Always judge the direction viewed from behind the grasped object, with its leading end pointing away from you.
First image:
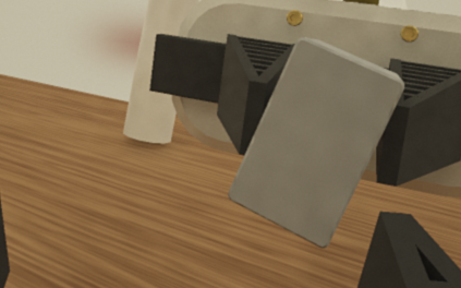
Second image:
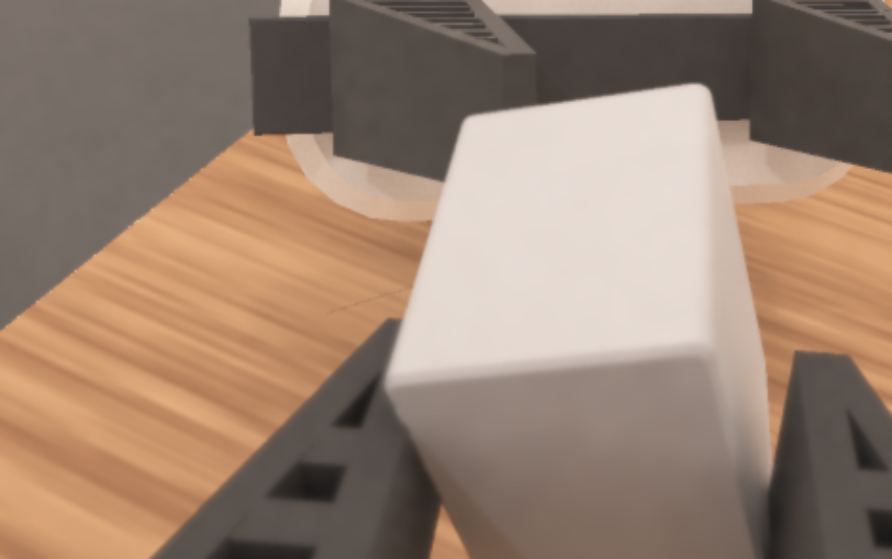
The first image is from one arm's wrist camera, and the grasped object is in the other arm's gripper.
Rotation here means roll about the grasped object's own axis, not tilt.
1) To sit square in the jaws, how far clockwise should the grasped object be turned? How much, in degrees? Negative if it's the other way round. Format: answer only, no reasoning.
15
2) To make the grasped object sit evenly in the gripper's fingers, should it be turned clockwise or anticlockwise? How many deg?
Clockwise, 15°
